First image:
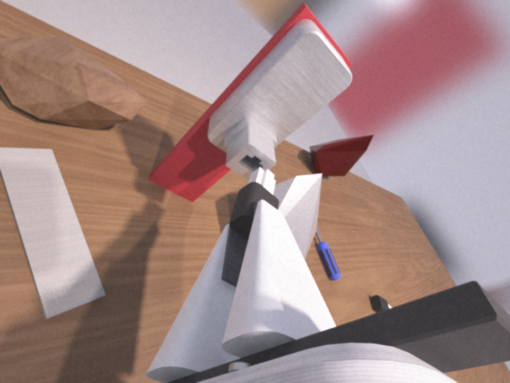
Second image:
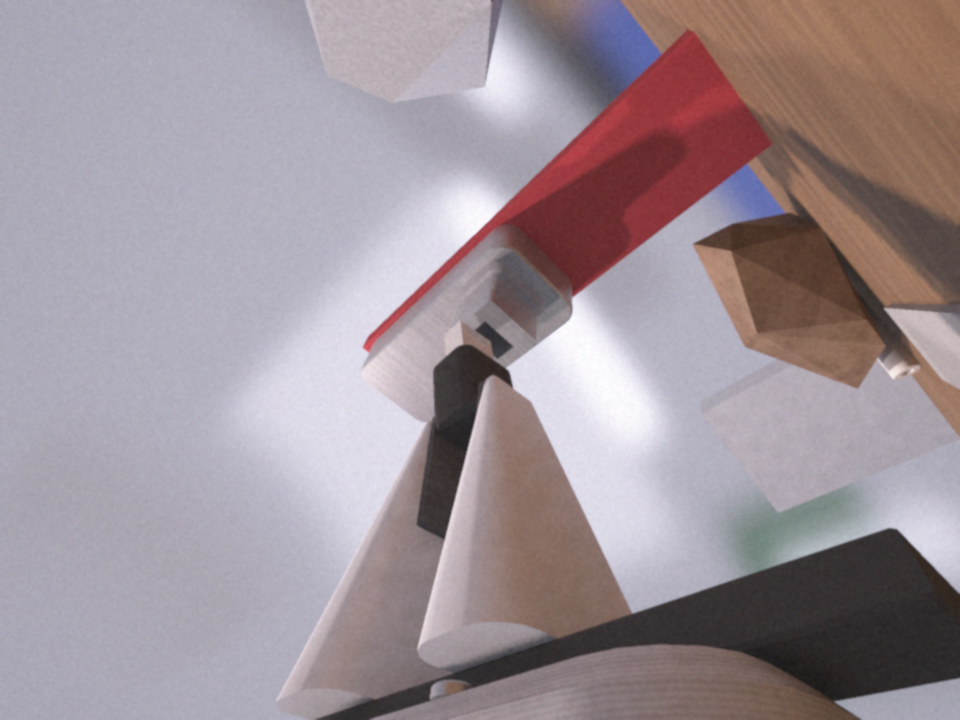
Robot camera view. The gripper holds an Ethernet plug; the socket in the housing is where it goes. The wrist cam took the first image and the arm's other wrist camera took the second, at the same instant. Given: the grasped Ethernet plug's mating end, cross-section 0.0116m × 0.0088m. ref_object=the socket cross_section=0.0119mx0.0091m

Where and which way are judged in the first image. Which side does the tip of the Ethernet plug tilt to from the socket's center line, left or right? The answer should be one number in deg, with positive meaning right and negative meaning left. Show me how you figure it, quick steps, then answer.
Tip at [263, 176]
30 mm back along its center line: [253, 220]
If it were straight, that would be at [267, 223]
The difference has a component of 13.7 px left
At about 2.25 px/mm, that's 13.7 / 2.25 = 6.1 mm
Its rear end leans asin(6.1 / 30) = 12° that way, so its tip points right
Answer: +12
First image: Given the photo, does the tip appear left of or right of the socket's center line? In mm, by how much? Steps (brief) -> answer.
Tip at [263, 176], socket at [251, 164]
Gap along the axis ≈ 5.4 mm
Pushed straight in, it lands at [262, 169]
Its miss has a component of 11.6 px right
Scale that way ≈ 1.89 px/mm
Offset = 11.6 / 1.89 = 6.1 mm
Answer: Right, 6.1 mm
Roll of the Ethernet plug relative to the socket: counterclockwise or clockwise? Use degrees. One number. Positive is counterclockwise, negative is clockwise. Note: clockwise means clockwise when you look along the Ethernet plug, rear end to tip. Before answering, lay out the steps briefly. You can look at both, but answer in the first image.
Across its tip, its midline runs from [255, 169] to [271, 183]
Matched to the socket, that would run from [255, 169] to [271, 183]
So it's rolled about 0°
Answer: 0
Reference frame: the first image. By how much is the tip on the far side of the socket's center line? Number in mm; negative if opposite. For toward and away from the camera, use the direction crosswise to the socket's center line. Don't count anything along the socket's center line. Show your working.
The first image: tip at [263, 176], socket at [251, 164]
The second image: tip at [467, 337], socket at [491, 340]
Let g be the gap along the axis, d the offset away from the first image's camera, and s the offset to the right in the first image
s ≈ 6.1 mm
In the first image it looks 6.6 mm out along the axis: 0.66 g + 0.75 d - 0.02 s = 6.6
In the second image it looks 0.4 mm out along the axis: 0.56 g - 0.81 d + 0.14 s = 0.4
Solving: g = 5.3 mm, d = 4.3 mm
Answer: +4.3
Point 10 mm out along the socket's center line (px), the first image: [251, 177]
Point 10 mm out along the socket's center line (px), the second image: [488, 360]
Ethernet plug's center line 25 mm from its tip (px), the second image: [475, 399]
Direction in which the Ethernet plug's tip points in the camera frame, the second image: [-0.09, -0.64, 0.77]
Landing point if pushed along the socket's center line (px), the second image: [470, 327]
